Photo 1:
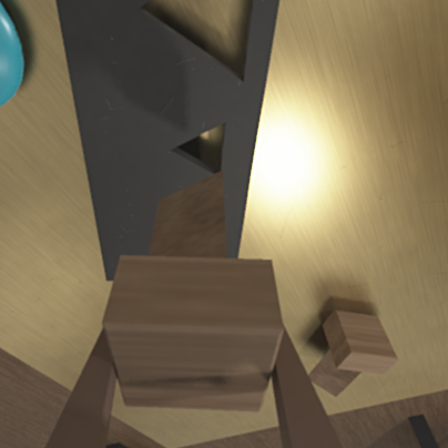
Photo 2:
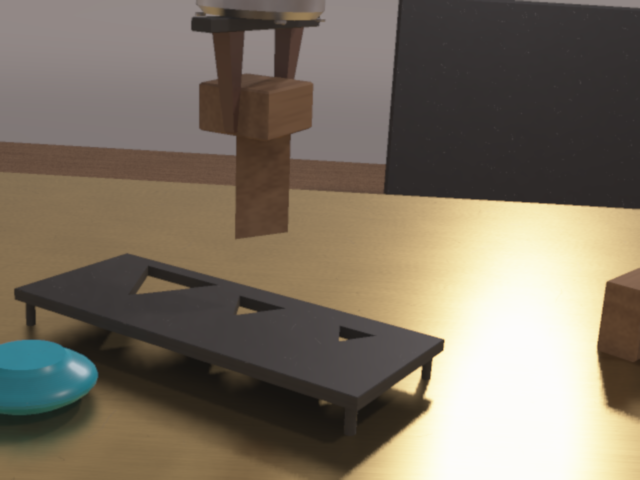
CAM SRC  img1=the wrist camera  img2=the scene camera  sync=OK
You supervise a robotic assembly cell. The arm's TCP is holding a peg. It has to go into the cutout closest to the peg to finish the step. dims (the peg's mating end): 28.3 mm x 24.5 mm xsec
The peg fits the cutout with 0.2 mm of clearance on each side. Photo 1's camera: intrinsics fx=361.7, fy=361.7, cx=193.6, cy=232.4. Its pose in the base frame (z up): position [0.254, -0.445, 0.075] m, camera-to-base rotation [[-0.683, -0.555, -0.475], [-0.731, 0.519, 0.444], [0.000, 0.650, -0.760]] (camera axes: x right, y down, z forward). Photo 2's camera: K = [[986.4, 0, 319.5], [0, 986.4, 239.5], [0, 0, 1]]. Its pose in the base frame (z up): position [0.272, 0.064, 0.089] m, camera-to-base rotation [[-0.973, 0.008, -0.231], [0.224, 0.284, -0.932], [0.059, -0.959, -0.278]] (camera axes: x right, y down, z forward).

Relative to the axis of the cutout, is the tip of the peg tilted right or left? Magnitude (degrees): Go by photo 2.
right, 1°

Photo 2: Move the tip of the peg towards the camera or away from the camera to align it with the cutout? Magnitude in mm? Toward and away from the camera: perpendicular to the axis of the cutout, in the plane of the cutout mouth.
away, 2.8 mm

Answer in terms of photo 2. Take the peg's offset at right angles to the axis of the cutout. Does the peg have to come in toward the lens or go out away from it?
out

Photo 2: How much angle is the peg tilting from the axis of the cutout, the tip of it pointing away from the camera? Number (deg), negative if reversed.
2

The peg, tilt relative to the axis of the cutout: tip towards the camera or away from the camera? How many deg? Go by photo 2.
away, 2°

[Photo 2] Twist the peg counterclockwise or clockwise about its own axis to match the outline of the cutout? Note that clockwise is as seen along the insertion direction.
clockwise

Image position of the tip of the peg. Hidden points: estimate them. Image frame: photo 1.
(200, 201)

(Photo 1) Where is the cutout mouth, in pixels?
(205, 151)

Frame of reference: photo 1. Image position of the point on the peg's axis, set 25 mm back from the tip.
(198, 243)

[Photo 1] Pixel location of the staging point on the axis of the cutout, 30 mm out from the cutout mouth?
(207, 185)

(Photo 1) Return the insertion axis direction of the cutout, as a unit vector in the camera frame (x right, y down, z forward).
[0.00, -0.65, 0.76]

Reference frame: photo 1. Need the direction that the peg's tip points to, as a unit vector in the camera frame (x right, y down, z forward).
[0.04, -0.65, 0.76]

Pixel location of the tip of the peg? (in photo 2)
(254, 231)

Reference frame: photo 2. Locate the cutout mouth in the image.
(253, 306)

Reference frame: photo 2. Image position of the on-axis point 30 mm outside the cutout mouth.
(255, 248)

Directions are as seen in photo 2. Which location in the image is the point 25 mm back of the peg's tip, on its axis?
(255, 181)

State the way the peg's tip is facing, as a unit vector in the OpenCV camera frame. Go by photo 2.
[-0.04, 0.95, 0.31]

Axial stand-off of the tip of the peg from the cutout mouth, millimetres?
39.8 mm

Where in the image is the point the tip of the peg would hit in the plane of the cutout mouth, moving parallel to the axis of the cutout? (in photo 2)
(251, 308)

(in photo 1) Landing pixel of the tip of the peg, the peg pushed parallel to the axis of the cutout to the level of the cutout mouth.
(199, 152)

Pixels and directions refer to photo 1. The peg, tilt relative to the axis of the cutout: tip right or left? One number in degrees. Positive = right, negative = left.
2

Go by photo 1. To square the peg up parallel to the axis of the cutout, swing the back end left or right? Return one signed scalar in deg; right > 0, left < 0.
2
